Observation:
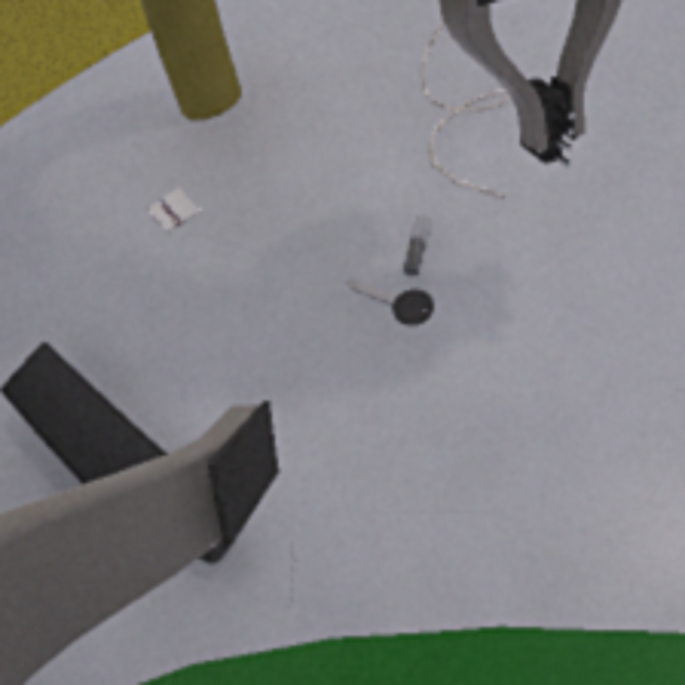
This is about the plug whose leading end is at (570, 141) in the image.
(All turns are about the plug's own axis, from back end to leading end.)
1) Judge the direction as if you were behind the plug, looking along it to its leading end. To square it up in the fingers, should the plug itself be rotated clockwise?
yes

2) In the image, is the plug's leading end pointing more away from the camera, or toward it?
toward

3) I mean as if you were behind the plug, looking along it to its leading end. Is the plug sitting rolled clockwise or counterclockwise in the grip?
counterclockwise

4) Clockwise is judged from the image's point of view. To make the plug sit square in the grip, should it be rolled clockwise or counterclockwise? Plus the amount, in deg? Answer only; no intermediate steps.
counterclockwise, 7°
